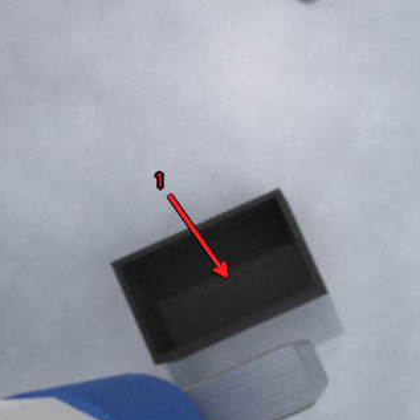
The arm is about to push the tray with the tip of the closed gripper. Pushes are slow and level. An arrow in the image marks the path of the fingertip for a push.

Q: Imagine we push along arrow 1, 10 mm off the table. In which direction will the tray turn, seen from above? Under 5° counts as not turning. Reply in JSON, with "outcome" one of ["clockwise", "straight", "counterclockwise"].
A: {"outcome": "straight"}
